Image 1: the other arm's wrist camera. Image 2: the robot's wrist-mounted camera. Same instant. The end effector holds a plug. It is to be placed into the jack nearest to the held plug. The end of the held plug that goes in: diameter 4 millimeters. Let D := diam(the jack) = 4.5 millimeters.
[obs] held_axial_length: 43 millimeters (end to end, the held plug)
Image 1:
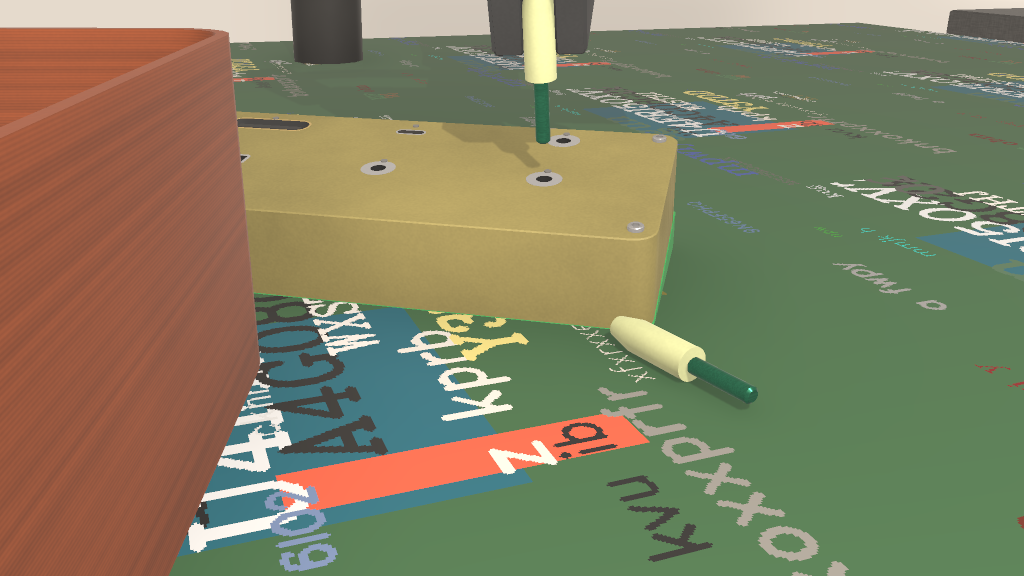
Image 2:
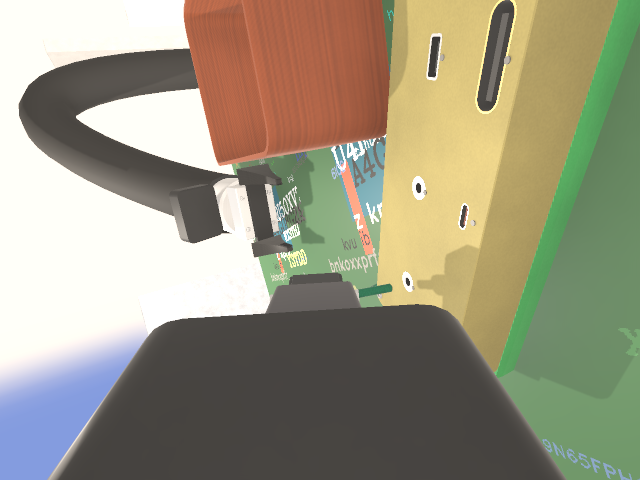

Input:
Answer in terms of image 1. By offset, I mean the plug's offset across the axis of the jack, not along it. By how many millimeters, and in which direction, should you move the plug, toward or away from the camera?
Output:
2.0 mm toward the camera

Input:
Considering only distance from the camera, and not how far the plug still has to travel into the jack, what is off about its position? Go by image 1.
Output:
It is too far from the camera

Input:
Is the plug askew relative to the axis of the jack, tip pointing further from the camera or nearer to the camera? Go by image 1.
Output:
further

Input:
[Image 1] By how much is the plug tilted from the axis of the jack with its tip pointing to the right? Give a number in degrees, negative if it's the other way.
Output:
1

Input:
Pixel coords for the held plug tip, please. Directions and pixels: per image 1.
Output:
x=543, y=142

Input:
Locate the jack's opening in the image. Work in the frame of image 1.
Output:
x=544, y=179

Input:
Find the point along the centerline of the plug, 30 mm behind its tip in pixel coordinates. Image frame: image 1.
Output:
x=539, y=32

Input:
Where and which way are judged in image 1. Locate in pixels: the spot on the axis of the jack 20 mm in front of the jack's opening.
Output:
x=543, y=108

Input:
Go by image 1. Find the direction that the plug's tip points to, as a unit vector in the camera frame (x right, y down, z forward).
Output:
[0.06, 0.85, 0.53]

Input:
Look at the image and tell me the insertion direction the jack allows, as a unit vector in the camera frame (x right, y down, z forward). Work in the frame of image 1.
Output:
[0.03, 0.87, 0.50]

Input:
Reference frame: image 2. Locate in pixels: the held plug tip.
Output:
x=391, y=287

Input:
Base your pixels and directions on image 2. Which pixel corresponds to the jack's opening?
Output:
x=407, y=281

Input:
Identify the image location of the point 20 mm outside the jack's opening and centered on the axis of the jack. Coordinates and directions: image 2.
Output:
x=370, y=290

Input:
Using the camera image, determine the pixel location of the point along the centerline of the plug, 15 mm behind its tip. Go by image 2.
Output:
x=361, y=293

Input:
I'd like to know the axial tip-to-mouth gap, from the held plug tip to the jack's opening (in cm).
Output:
0.99 cm

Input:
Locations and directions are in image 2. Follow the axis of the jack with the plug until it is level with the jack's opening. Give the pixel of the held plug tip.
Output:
x=410, y=283

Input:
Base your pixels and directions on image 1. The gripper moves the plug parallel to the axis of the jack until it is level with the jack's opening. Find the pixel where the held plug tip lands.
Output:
x=543, y=176

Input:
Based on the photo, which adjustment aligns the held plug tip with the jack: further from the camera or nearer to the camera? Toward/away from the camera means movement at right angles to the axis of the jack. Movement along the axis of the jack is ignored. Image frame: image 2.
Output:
further
